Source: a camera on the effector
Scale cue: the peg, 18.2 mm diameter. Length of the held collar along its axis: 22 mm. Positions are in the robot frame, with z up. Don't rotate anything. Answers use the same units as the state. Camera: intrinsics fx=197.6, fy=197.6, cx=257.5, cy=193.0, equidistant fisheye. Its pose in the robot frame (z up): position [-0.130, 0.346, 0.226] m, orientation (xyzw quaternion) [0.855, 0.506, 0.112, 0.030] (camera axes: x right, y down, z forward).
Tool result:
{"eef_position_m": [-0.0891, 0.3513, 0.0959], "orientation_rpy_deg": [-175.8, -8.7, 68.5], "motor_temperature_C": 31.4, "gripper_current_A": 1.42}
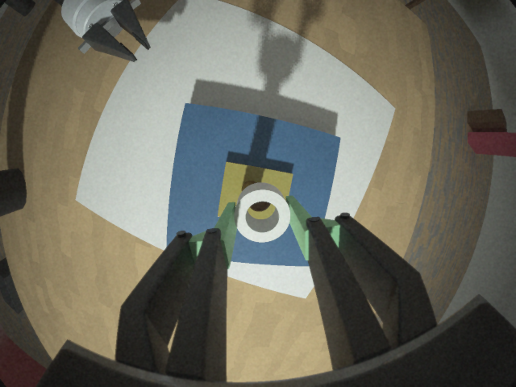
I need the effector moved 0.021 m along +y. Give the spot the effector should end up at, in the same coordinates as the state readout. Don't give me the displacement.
[-0.0891, 0.3723, 0.0959]
